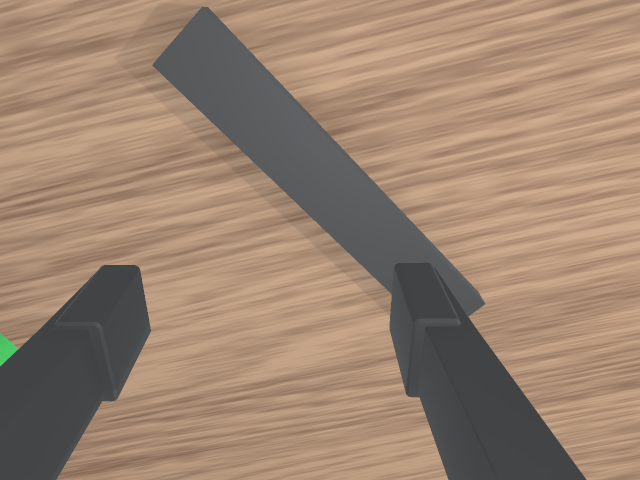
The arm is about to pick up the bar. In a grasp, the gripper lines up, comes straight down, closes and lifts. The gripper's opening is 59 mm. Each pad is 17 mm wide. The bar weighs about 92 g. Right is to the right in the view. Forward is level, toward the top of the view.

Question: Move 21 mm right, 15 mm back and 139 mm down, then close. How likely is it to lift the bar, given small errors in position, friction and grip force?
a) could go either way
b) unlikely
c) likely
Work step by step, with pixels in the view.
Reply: Open fingertips: (273, 179) and (387, 178)
Their height above the table: 9 mm
Way in: a finger hits the bar at (269, 164).
Answer: b

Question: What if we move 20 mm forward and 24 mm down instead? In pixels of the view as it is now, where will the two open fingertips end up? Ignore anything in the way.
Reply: (161, 186) and (382, 185)

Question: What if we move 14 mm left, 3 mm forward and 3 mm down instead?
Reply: (87, 284) and (331, 282)

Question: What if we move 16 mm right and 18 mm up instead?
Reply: (198, 346) and (479, 343)

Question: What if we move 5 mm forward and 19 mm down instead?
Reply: (164, 247) and (381, 246)
